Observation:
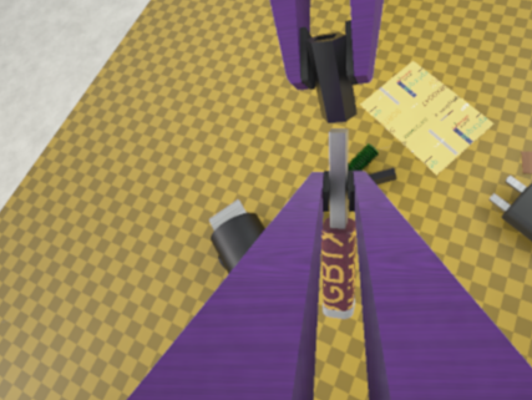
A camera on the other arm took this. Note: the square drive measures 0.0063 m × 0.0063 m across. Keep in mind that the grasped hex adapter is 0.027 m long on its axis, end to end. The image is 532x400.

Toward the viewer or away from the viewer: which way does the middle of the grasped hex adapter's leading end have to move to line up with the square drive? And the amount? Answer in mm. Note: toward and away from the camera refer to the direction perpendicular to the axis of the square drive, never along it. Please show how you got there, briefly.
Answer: Leading end at (339, 116), square drive at (338, 130)
Gap along the axis ≈ 5.6 mm
Pushed straight on, it lands at (339, 131)
Its miss has a component of 0.9 px toward the viewer
Scale that way ≈ 0.69 px/mm
Offset = 0.9 / 0.69 = 1.3 mm
=> 1.3 mm away

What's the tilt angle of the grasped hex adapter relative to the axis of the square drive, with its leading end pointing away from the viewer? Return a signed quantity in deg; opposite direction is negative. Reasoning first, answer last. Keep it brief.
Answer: If it were straight, the grasped hex adapter would be seen about 78° from end-on
It's seen about 66° from end-on
Its rear end leans 78 - 66 = 12° toward the viewer, so its leading end points away from the viewer
=> 12

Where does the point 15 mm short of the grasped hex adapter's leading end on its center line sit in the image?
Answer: (332, 75)

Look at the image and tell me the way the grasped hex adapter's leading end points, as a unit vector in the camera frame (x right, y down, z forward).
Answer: [0.16, 0.82, 0.55]

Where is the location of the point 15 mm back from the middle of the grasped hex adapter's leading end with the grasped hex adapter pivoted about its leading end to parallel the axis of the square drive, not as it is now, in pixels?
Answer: (339, 73)
